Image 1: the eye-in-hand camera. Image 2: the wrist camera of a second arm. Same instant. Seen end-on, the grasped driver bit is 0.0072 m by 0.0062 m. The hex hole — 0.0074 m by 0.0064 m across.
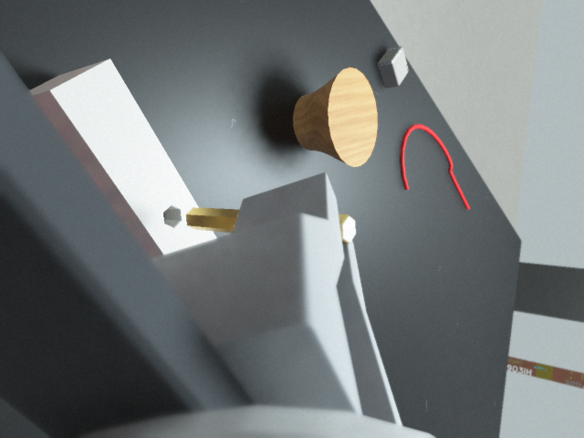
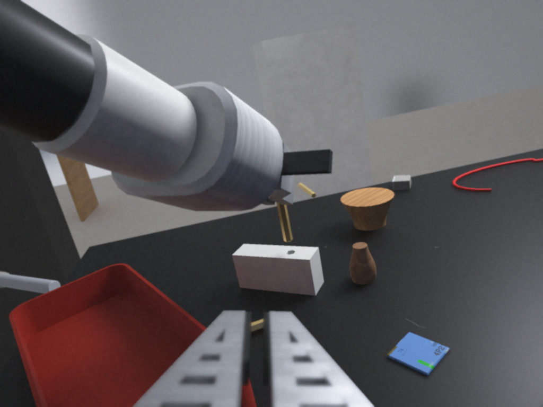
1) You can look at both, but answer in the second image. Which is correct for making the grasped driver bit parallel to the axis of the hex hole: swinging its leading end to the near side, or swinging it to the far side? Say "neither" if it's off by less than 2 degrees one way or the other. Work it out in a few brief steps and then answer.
Leading end at [288, 240]
20 mm back along its center line: [284, 217]
If it were straight, that would be at [284, 217]
The difference has a component of 0.0 px to the far side
At about 0.47 px/mm, that's 0.0 / 0.47 = 0.0 mm
Its tail end leans asin(0.0 / 20) = 0° that way
=> neither

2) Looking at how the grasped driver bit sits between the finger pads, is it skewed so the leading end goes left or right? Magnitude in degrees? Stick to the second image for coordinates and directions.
0 degrees

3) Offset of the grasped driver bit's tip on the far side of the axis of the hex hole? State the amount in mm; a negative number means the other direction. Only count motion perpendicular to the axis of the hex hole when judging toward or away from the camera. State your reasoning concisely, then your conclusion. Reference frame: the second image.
The second image: leading end at [288, 240], hex hole at [290, 252]
The first image: leading end at [193, 218], hex hole at [172, 216]
Let g be the gap along the axis, d the offset away from the second image's camera, and s the offset to the right in the second image
s ≈ 0.0 mm
In the second image it looks 9.6 mm out along the axis: 0.9 g + 0.45 d = 9.6
In the first image it looks 0.0 mm across the axis (down is positive): -0.94 d + 0.33 s = 0.0
Solving: g = 10.7 mm, d = 0.0 mm
=> 0.0
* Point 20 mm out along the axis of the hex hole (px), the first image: [212, 219]
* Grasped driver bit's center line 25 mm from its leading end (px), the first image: [250, 222]
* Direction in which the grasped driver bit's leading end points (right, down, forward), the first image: [-0.79, -0.04, 0.61]
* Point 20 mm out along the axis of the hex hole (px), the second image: [286, 229]
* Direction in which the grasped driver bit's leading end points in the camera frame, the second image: [0.19, 0.93, 0.33]
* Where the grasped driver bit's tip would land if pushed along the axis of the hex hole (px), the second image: [290, 252]
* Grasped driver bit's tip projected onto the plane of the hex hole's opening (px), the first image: [172, 216]

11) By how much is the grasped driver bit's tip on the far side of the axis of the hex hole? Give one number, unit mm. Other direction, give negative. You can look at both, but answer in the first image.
0.0
